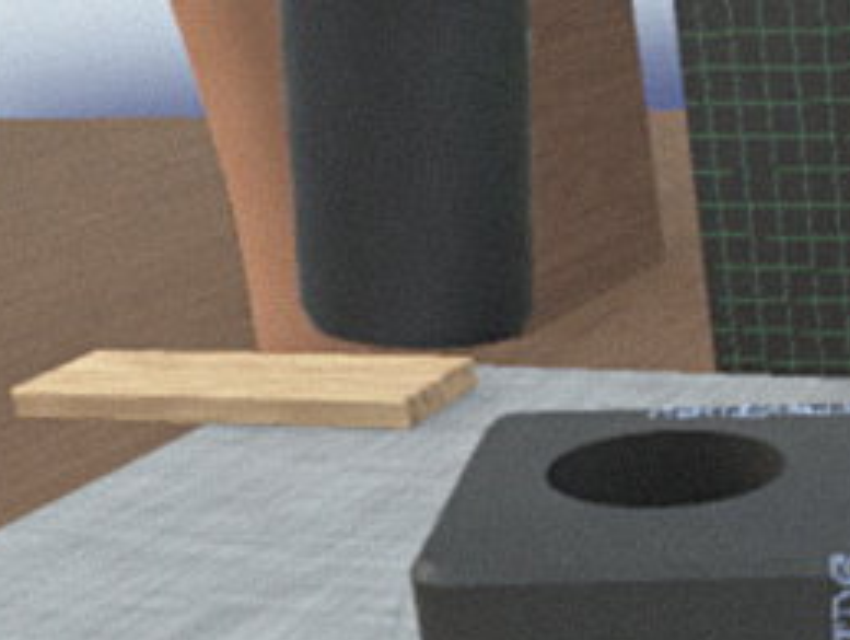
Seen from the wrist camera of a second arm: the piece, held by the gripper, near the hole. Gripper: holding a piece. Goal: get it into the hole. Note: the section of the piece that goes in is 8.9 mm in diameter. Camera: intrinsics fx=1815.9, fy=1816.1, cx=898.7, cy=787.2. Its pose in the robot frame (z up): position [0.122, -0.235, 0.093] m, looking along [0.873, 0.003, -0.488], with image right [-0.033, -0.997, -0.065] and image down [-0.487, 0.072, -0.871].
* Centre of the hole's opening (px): (666, 466)
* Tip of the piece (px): (419, 325)
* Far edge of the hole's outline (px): (656, 430)
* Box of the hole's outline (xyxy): [544, 429, 785, 508]
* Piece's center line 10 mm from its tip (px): (407, 49)
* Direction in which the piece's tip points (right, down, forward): [-0.07, 0.90, 0.43]
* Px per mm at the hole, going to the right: 23.9
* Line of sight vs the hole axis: 71°
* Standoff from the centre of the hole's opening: 6.8 mm
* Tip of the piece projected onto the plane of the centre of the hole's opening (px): (443, 492)

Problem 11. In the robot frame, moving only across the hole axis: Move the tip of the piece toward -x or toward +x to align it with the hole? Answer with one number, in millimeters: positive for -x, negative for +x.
-2.5

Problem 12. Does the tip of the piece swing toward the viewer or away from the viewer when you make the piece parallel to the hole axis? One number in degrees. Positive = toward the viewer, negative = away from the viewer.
-2

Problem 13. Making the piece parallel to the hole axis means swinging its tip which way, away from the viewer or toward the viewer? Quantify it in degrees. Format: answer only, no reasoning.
2° away

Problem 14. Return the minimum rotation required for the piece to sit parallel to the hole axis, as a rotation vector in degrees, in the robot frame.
[-5, -3, 0]

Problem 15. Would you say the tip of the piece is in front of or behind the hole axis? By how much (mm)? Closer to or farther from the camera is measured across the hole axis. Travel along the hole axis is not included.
0.9 mm in front

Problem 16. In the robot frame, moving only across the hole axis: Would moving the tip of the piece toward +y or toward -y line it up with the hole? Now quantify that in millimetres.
8.8 mm -y

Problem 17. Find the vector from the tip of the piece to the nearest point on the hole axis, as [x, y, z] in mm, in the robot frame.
[2.5, -8.8, -0.5]

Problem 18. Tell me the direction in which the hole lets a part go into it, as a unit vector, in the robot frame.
[0.00, 0.05, -1.00]

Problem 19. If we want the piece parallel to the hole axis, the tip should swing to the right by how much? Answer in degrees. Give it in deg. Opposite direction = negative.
5

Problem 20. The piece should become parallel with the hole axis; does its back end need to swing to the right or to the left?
Left
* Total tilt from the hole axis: 6°
